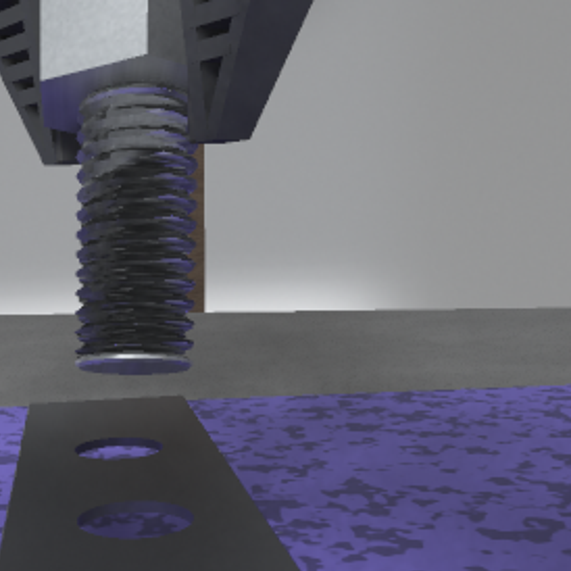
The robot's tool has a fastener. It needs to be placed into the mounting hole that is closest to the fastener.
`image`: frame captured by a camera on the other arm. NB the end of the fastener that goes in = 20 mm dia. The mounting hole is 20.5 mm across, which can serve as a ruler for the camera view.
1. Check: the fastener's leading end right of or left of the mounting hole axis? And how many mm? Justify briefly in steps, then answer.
Leading end at (134, 368), mounting hole at (135, 518)
Gap along the axis ≈ 26.3 mm
Pushed straight in, it lands at (139, 519)
Its miss has a component of 4.0 px right
Scale that way ≈ 5.75 px/mm
Offset = 4.0 / 5.75 = 0.7 mm
Final answer: 0.7 mm right
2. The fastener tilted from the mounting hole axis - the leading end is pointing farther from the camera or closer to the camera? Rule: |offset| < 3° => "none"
Closer
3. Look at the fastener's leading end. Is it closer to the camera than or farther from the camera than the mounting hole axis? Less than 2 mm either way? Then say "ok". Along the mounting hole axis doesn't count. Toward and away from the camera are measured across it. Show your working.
Leading end at (134, 368), mounting hole at (135, 518)
Gap along the axis ≈ 26.3 mm
Pushed straight in, it lands at (139, 519)
Its miss has a component of 1.4 px closer to the camera
Scale that way ≈ 1.83 px/mm
Offset = 1.4 / 1.83 = 0.8 mm
Final answer: ok
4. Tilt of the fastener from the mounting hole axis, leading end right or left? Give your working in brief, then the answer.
Leading end at (134, 368)
50 mm back along its center line: (138, 59)
If it were straight, that would be at (122, 30)
The difference has a component of 15.8 px right
At about 6.48 px/mm, that's 15.8 / 6.48 = 2.4 mm
Its upper end leans asin(2.4 / 50) = 3° that way, so its leading end points left
Final answer: Left
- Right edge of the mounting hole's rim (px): (193, 516)
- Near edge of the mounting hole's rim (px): (135, 538)
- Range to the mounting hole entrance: 15.6 cm
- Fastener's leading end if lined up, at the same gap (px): (129, 368)
